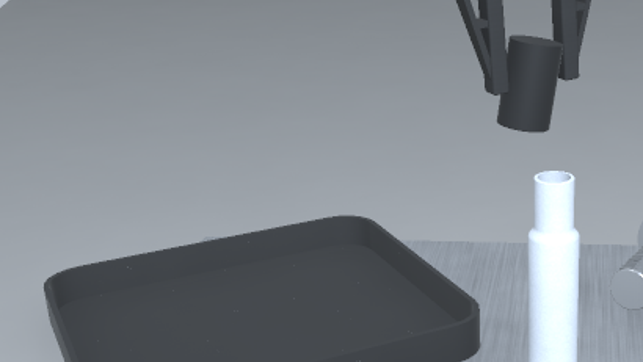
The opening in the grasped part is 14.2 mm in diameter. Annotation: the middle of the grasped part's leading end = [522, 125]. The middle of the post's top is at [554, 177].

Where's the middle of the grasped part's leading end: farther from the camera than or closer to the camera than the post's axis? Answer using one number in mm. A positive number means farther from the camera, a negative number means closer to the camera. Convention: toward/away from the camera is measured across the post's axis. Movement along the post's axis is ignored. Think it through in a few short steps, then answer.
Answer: Lower end at [522, 125], post at [554, 177]
Gap along the axis ≈ 8.9 mm
Pushed straight on, it lands at [522, 150]
Its miss has a component of 26.6 px farther from the camera
Scale that way ≈ 0.93 px/mm
Offset = 26.6 / 0.93 = 28.6 mm
=> +28.6
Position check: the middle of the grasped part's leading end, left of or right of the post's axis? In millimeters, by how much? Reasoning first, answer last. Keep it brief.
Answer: Lower end at [522, 125], post at [554, 177]
Gap along the axis ≈ 8.9 mm
Pushed straight on, it lands at [522, 150]
Its miss has a component of 31.4 px left
Scale that way ≈ 3.02 px/mm
Offset = 31.4 / 3.02 = 10.4 mm
=> 10.4 mm left
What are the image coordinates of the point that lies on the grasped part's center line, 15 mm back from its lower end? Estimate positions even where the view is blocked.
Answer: [529, 82]
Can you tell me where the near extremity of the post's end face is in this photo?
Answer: [554, 183]
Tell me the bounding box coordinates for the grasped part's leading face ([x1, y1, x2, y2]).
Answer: [496, 118, 549, 132]
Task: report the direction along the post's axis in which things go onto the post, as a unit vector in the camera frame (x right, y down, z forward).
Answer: [0.02, 0.92, 0.39]
